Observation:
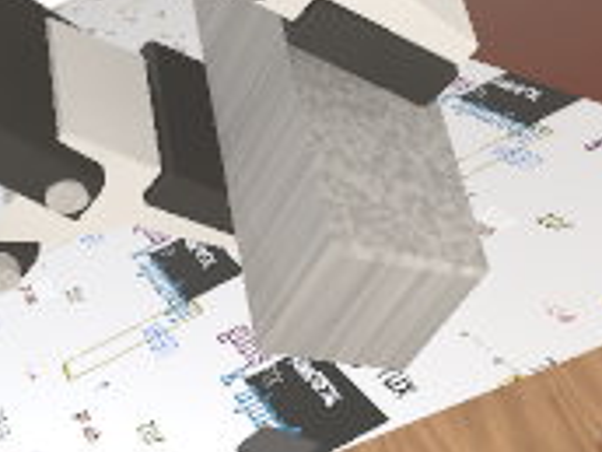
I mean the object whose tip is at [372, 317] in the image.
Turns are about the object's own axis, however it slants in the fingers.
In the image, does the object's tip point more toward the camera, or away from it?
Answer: toward
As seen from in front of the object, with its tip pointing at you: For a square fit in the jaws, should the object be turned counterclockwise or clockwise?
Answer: clockwise
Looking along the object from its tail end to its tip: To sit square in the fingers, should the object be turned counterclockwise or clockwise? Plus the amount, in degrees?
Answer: counterclockwise, 13 degrees
